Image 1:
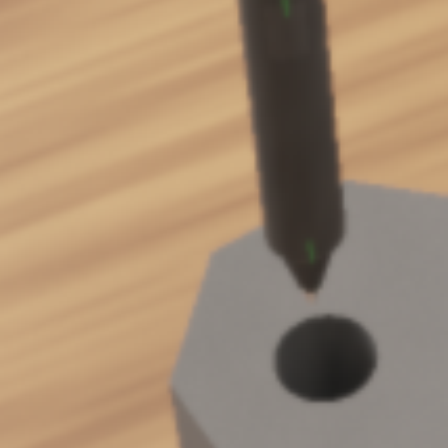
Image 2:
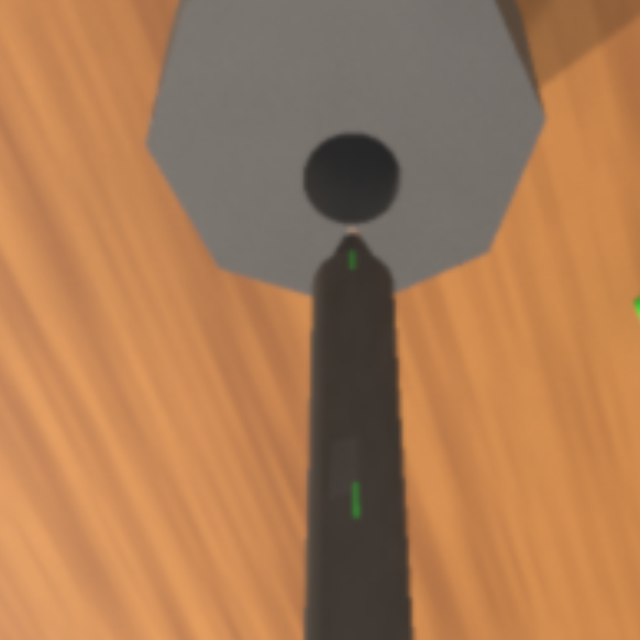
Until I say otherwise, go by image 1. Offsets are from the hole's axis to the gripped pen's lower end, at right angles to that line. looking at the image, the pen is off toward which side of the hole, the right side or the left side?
the left side
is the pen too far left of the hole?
yes
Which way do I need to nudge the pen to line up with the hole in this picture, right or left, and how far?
Right, 0.9 mm
